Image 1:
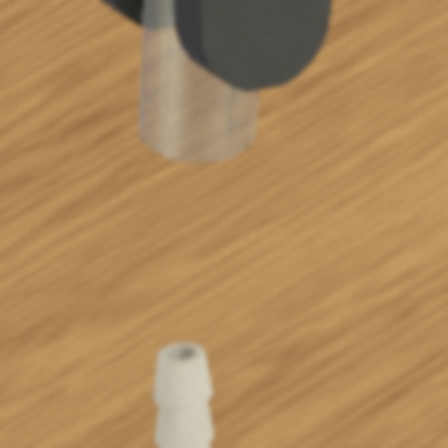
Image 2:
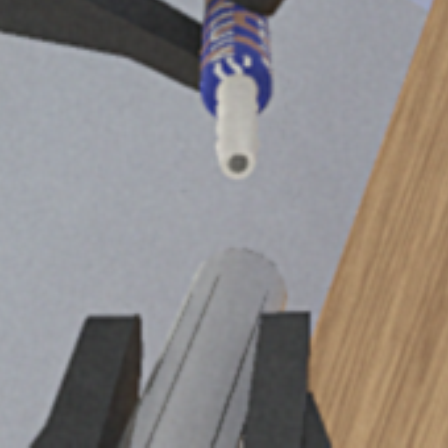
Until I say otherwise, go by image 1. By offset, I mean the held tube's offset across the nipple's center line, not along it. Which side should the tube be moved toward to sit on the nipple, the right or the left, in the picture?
left
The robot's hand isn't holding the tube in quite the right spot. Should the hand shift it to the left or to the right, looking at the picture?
It should shift it to the left.
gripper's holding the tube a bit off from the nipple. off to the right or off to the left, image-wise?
to the right
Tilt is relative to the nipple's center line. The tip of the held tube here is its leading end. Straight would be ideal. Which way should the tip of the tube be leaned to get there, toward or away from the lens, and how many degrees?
Toward the lens, 14°
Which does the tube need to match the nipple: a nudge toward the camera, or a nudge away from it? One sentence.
It needs a nudge toward the camera.
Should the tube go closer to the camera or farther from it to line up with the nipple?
Closer
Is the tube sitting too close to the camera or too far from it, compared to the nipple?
Too far
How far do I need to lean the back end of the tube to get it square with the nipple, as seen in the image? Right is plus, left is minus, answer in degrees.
-5°
